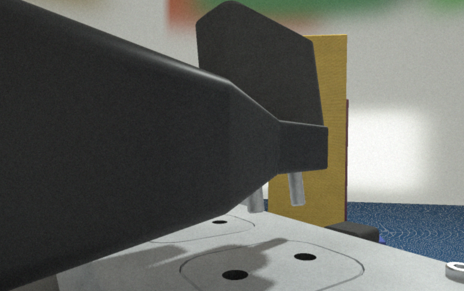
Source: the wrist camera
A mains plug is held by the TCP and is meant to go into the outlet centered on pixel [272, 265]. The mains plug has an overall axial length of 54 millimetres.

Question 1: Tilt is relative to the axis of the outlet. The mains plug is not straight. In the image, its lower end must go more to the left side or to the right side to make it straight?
left
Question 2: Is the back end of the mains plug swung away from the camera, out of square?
Yes
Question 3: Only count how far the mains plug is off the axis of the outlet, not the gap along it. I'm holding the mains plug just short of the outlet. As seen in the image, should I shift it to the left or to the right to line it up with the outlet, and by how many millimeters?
To the left, 1.3 mm
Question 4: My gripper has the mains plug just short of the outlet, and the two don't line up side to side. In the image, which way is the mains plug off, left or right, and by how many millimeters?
Right, 1.3 mm
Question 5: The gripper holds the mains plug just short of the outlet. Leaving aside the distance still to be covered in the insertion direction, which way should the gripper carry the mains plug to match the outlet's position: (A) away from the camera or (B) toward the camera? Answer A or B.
B
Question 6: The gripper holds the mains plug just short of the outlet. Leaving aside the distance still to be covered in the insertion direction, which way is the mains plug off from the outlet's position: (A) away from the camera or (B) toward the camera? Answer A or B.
A
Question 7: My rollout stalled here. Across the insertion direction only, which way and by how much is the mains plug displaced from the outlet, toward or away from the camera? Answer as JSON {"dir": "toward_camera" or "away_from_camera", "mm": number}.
{"dir": "away_from_camera", "mm": 21.2}
